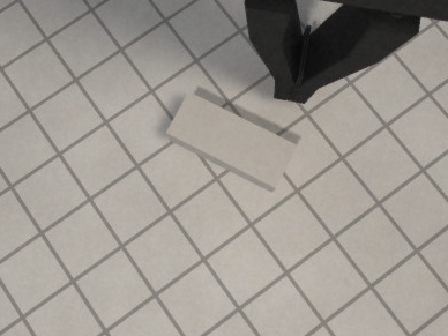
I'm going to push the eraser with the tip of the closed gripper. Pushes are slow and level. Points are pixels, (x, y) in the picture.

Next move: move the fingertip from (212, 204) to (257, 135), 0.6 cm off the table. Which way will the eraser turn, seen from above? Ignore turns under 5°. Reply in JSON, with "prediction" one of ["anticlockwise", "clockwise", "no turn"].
{"prediction": "anticlockwise"}

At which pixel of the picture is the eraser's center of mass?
(230, 142)

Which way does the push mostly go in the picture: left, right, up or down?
up
